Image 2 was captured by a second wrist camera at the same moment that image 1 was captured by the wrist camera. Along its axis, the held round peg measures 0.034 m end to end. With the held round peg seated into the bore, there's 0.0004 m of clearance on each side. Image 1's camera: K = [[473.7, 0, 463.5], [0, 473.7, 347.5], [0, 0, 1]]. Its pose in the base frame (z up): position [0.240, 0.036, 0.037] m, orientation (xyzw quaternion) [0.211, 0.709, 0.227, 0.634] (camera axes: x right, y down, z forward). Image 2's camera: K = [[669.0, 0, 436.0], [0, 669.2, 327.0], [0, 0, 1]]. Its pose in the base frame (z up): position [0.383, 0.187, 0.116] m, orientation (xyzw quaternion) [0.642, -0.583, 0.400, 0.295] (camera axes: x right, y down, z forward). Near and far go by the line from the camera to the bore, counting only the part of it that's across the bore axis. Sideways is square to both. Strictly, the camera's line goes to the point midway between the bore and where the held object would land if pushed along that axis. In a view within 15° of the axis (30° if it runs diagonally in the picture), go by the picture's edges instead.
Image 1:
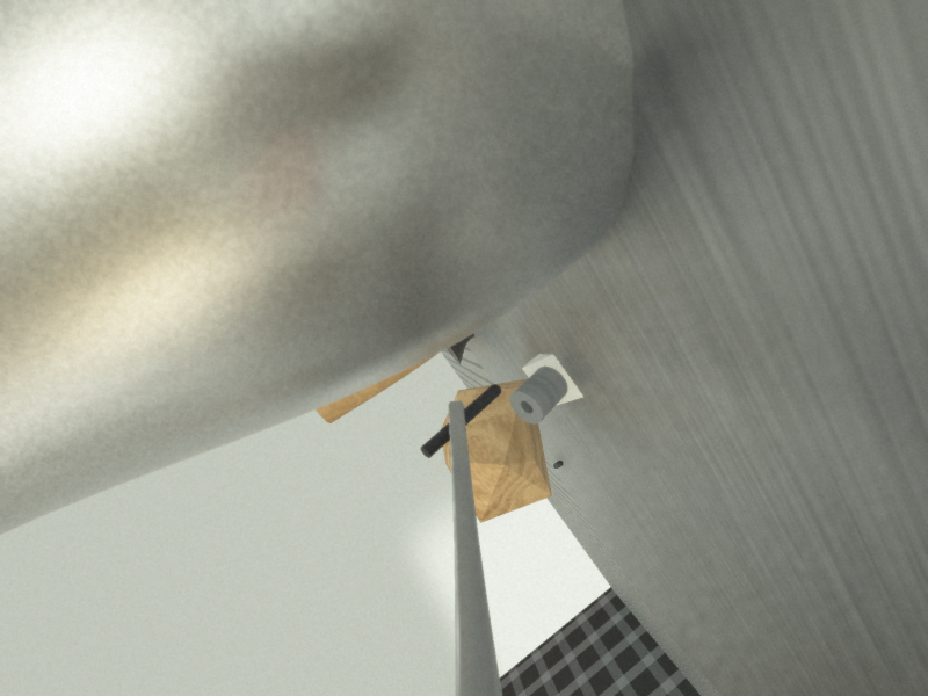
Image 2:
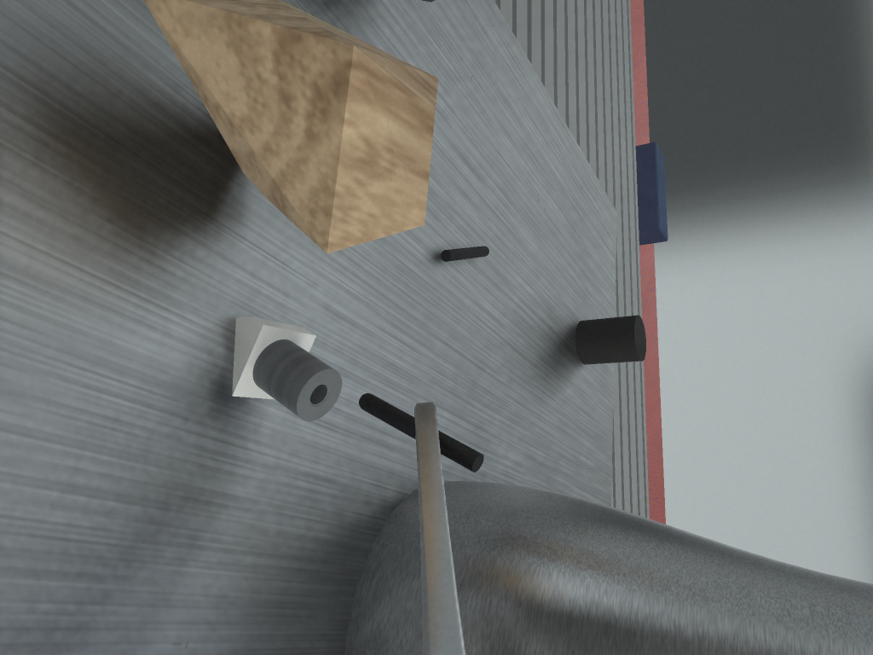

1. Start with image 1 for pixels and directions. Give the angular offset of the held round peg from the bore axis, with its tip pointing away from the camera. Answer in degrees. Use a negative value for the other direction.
-4

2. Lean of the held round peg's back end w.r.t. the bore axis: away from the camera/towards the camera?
Away

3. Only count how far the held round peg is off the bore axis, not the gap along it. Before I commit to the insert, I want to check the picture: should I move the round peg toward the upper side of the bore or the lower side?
Move it toward the lower side in the picture.

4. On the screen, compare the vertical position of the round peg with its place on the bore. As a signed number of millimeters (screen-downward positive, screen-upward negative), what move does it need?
+11 mm
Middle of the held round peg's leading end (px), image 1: [499, 386]
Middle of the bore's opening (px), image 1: [525, 407]
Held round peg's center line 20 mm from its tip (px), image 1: [457, 424]
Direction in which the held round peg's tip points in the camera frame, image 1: [0.68, -0.53, 0.51]
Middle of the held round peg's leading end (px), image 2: [361, 398]
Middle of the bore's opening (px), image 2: [320, 395]
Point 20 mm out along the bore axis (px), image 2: [383, 439]
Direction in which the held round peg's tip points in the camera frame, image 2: [-0.78, -0.34, 0.53]
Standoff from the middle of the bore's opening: 3 mm
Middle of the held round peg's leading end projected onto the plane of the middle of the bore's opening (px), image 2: [353, 393]
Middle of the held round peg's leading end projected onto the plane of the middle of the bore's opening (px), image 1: [504, 382]

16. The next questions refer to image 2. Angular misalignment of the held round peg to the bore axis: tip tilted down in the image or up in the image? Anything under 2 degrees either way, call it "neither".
Down

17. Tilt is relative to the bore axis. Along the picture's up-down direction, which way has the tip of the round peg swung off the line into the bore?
Downward
